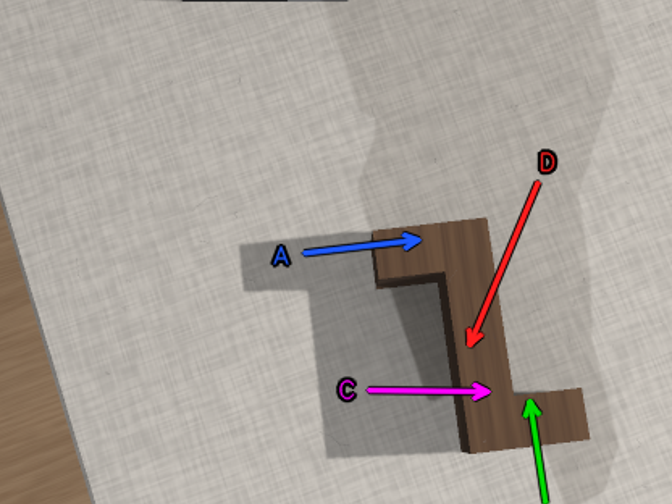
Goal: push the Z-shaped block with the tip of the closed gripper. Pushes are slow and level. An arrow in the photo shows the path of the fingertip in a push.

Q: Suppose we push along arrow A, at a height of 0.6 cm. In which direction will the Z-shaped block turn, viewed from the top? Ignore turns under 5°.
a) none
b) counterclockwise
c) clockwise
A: c
